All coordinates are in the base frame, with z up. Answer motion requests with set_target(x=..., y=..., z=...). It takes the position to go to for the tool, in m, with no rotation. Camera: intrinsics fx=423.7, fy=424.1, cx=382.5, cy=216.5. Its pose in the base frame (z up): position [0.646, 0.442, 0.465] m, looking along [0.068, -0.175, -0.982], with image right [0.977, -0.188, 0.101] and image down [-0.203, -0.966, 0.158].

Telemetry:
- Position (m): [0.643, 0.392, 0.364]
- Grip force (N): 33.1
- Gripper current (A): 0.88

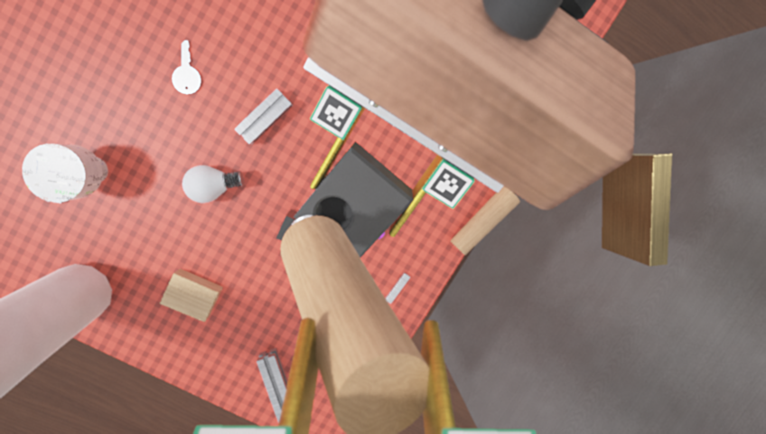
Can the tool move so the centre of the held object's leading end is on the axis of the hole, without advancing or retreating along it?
set_target(x=0.652, y=0.392, z=0.365)
